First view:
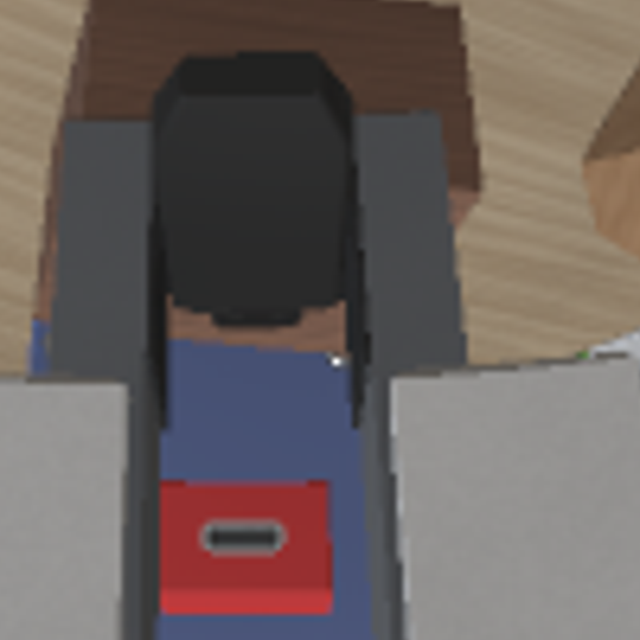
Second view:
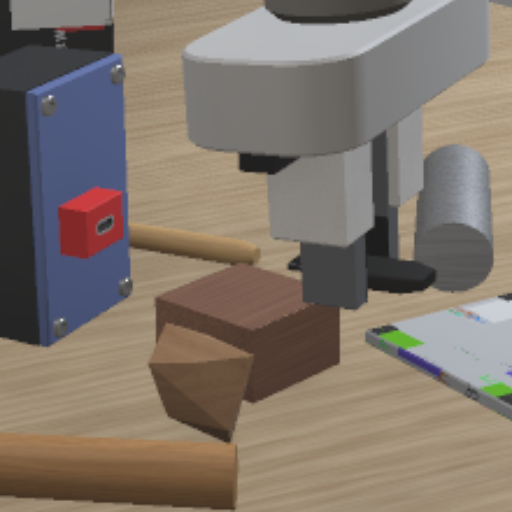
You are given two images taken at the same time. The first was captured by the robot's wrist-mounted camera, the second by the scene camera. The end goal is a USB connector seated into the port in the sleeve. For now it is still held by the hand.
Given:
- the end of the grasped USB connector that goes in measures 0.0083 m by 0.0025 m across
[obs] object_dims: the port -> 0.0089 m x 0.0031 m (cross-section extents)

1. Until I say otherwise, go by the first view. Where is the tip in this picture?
(257, 317)
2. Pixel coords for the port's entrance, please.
(242, 537)
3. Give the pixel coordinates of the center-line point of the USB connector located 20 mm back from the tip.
(254, 218)
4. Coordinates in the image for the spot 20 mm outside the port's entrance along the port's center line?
(240, 489)
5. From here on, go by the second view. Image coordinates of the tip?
(293, 262)
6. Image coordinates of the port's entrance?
(105, 225)
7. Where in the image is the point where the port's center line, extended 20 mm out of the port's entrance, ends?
(158, 234)
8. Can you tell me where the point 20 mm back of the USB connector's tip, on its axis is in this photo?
(357, 270)
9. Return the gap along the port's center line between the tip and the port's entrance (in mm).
67
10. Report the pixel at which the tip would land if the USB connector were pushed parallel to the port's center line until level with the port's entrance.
(101, 228)
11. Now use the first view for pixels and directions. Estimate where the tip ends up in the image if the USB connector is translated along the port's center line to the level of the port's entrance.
(260, 533)
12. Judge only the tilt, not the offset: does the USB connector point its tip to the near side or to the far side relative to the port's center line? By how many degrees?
3° to the far side
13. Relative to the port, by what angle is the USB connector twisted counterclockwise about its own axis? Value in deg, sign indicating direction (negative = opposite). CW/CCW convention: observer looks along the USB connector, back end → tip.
1
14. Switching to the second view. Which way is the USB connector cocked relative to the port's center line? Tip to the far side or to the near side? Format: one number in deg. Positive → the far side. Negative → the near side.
1
